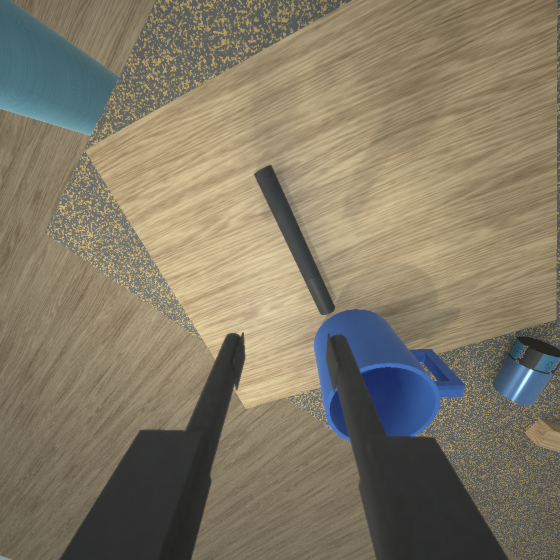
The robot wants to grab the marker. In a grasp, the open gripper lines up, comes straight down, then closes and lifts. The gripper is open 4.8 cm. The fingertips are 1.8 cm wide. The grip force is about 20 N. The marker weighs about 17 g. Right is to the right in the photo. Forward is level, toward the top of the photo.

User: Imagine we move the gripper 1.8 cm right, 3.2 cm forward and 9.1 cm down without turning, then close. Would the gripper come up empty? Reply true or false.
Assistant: false

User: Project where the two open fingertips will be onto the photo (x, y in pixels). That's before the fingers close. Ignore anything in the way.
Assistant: (279, 253) and (332, 254)

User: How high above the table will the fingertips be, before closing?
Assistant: 0.7 cm

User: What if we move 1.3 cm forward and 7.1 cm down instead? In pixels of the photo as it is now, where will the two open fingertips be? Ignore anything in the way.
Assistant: (258, 281) and (314, 281)

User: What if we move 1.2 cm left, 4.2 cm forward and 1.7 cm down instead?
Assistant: (226, 268) and (307, 268)
